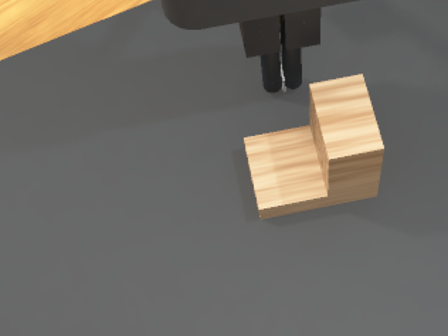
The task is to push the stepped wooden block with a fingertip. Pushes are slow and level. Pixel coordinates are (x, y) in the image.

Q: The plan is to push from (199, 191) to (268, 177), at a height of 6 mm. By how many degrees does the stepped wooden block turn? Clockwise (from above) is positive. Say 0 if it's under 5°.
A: 0
